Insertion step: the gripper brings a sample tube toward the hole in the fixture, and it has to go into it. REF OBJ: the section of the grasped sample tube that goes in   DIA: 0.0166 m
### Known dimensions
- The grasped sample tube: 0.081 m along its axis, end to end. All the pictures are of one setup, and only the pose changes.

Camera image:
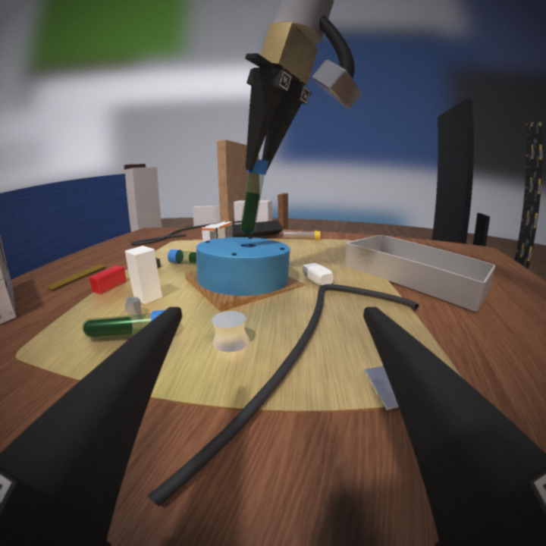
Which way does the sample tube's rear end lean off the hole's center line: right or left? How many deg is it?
7° right
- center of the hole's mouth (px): [248, 245]
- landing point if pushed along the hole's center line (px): [246, 245]

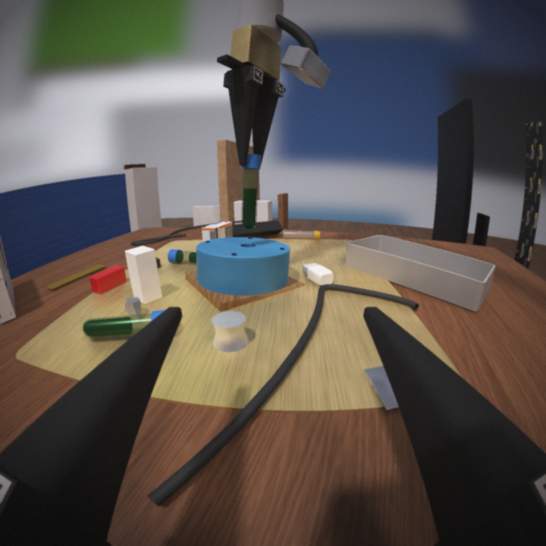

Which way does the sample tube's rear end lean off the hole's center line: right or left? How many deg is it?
0°
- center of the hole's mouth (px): [248, 245]
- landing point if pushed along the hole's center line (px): [248, 245]

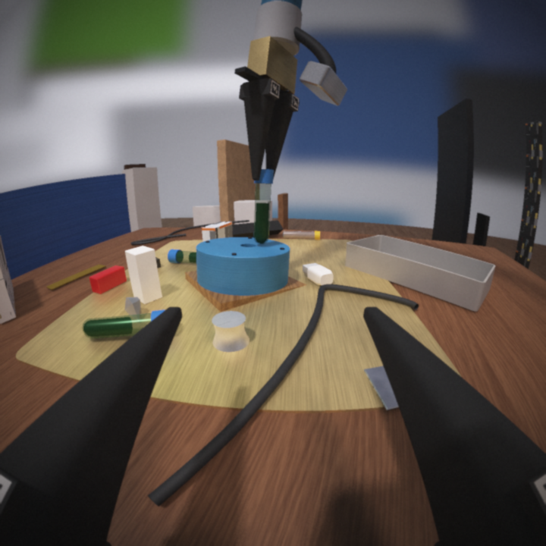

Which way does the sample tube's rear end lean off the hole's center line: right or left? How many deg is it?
0°
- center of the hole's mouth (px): [248, 245]
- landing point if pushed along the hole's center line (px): [260, 246]
